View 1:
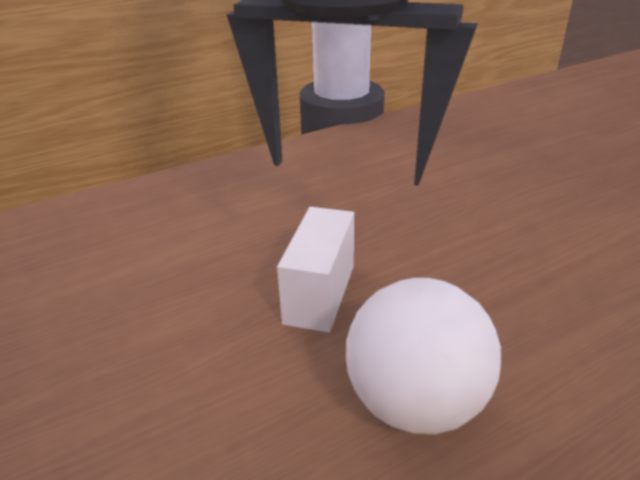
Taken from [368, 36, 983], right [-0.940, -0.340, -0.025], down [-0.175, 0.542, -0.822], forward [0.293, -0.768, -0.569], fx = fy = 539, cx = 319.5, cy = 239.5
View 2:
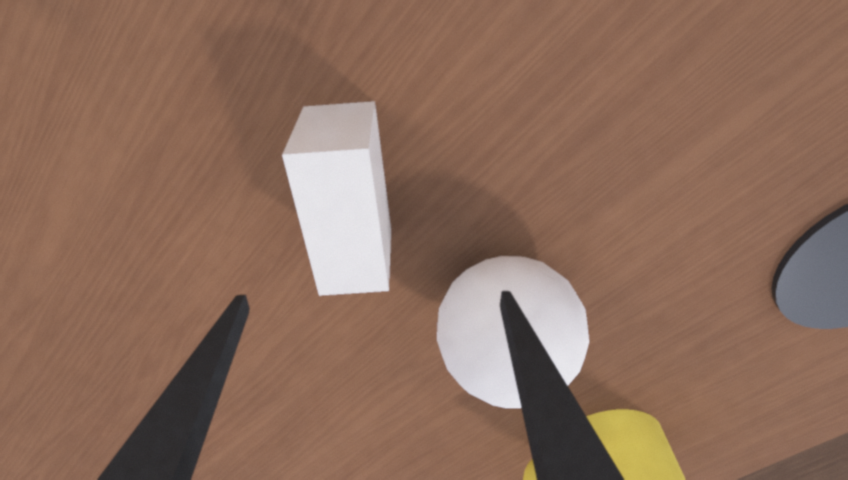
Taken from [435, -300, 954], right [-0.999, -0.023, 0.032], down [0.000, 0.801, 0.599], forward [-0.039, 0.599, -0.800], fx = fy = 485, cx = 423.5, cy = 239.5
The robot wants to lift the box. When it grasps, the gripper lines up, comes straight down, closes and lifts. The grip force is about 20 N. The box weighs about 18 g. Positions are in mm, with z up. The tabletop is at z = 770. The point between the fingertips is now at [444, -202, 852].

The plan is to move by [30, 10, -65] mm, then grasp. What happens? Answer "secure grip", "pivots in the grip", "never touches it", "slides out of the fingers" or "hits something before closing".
secure grip
